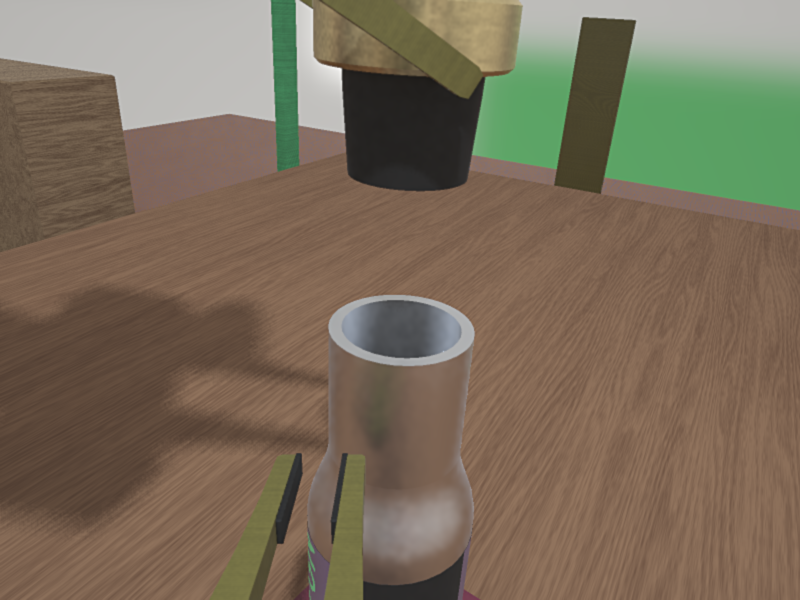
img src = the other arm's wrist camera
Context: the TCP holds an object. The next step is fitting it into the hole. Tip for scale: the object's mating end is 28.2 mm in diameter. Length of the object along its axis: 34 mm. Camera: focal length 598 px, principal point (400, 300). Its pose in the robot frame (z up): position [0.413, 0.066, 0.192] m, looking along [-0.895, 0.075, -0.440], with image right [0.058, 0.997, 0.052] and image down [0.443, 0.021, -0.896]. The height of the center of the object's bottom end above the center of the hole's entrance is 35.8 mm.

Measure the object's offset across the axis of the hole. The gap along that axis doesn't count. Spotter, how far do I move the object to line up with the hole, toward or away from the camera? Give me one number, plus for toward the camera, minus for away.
+2.3 mm
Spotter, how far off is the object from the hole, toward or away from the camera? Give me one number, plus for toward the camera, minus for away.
-2.3 mm
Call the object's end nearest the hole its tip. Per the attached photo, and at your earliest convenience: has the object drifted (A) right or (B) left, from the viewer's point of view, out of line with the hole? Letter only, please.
B
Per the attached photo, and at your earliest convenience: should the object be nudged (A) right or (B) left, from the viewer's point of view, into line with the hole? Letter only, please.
A
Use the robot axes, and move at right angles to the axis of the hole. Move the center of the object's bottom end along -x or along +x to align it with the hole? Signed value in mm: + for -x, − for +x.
-2.3
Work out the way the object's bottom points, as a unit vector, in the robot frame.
[0.00, 0.00, -1.00]
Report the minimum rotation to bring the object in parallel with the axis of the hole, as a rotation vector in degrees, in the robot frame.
[0, 0, 0]
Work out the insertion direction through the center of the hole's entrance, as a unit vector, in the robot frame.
[0.00, 0.00, -1.00]
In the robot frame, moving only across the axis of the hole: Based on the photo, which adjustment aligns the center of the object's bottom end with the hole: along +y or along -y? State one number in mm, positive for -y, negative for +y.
-0.5
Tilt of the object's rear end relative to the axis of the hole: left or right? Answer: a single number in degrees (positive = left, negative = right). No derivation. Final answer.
0
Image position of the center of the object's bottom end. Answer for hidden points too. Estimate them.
(407, 174)
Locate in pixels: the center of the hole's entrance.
(401, 326)
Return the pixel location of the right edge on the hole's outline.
(461, 330)
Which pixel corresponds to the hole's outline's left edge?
(341, 322)
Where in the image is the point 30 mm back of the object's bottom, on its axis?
(416, 19)
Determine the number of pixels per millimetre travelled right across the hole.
4.2
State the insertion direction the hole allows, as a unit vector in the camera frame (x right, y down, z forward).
[-0.05, 0.90, 0.44]
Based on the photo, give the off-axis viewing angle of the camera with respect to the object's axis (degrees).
76 deg
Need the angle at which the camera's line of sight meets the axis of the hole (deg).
61 deg
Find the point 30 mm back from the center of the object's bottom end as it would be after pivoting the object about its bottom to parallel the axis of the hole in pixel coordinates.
(416, 19)
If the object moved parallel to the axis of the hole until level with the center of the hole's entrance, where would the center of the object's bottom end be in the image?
(399, 321)
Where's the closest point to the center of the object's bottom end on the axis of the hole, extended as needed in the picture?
(410, 177)
